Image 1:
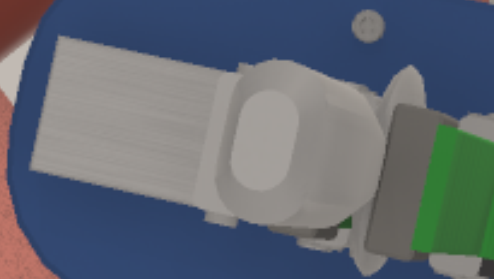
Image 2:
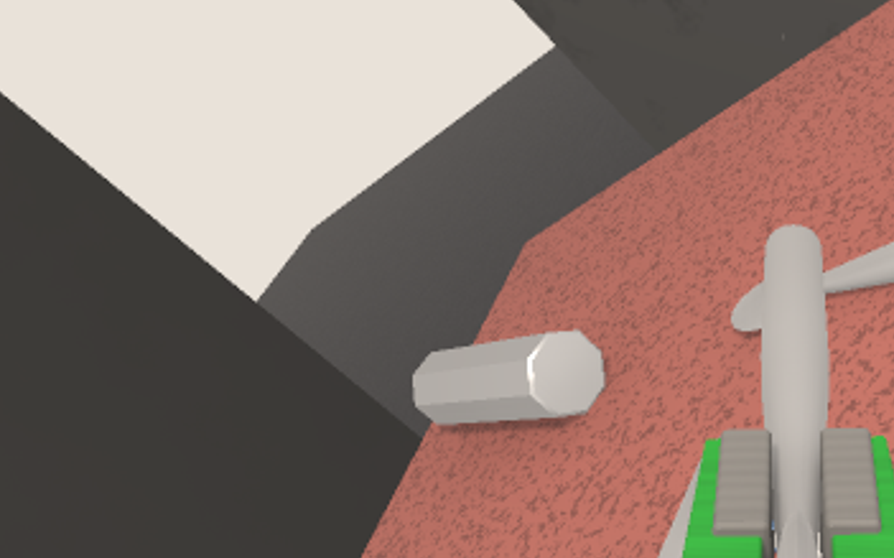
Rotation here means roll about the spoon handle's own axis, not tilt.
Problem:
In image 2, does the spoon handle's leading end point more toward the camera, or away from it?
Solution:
away
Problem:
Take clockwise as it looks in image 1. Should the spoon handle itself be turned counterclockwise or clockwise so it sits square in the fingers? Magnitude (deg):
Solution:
0°
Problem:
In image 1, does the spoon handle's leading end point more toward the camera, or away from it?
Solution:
toward
